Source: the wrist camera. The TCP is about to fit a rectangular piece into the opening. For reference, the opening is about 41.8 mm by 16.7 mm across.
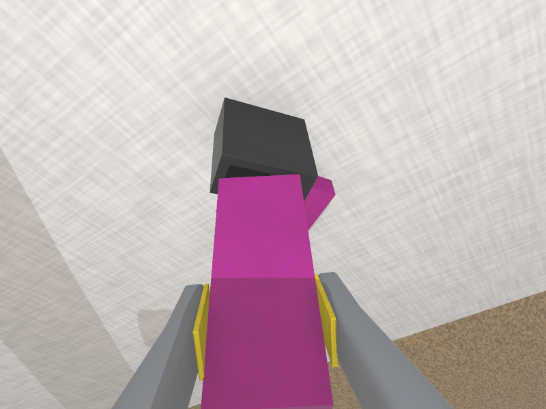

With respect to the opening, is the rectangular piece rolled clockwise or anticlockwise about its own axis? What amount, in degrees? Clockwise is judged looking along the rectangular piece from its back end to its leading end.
Anticlockwise, 21 degrees
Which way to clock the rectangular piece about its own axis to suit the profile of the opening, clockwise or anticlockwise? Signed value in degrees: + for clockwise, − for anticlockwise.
21
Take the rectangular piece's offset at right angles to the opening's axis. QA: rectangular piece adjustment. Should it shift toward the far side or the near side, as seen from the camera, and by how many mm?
Far side, 2 mm
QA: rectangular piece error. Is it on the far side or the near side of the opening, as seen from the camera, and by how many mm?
Near side, 2 mm
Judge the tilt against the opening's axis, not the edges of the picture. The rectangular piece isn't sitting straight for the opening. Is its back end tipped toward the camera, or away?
Away
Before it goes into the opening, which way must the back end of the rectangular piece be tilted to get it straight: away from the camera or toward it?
The back end must be tilted 2° toward the camera.
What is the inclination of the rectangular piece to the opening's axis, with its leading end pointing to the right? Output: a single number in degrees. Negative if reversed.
1
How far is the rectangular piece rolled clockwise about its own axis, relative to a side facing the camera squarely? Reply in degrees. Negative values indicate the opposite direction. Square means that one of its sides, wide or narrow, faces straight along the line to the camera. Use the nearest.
-1
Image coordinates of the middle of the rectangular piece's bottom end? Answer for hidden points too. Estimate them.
(260,187)
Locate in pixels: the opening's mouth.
(263,185)
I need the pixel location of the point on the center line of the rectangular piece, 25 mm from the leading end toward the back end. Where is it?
(261,223)
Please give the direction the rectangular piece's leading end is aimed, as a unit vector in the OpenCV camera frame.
[-0.04, -0.72, 0.69]
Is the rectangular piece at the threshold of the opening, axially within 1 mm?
No
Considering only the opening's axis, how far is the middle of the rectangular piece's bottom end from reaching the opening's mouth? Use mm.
4 mm
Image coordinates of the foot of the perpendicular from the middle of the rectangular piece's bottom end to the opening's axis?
(264,190)
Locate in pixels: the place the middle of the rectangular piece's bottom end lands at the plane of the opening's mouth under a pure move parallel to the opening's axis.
(259,182)
